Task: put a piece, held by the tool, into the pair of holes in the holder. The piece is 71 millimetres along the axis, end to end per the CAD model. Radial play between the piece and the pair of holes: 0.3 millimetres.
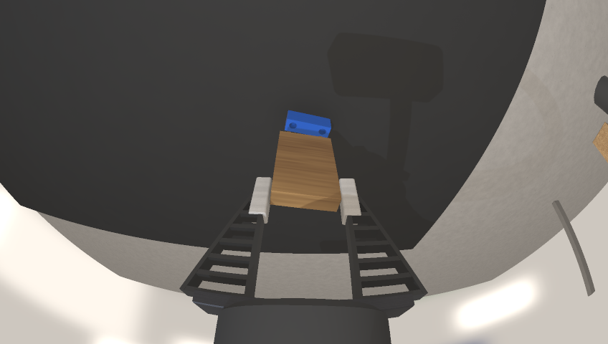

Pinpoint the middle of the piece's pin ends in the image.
x=304, y=136
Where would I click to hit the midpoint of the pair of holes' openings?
x=307, y=129
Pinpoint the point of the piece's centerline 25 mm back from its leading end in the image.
x=304, y=154
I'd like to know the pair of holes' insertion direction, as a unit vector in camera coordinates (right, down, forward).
[0.01, -0.73, 0.68]
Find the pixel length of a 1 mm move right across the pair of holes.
1.2
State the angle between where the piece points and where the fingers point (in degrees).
2
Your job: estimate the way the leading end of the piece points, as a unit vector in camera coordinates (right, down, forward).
[-0.01, -0.63, 0.77]
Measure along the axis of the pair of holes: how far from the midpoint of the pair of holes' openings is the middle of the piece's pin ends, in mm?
11 mm
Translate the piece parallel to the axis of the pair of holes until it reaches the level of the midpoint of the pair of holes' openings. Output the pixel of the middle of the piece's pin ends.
x=304, y=128
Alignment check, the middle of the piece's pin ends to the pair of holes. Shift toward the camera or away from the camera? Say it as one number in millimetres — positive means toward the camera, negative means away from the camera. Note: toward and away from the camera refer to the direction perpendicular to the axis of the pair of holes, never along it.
-1
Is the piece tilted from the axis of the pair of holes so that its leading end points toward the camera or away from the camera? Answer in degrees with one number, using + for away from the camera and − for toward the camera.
8
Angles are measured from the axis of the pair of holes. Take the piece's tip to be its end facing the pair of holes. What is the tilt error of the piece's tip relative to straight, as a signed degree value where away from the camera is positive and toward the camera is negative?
+8°
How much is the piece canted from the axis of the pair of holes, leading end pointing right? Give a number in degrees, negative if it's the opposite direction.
-1
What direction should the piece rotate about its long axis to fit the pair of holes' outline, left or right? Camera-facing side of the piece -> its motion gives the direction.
right
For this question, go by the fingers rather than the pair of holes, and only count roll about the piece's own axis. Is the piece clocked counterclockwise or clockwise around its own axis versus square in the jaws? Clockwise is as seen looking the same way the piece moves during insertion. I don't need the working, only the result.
clockwise
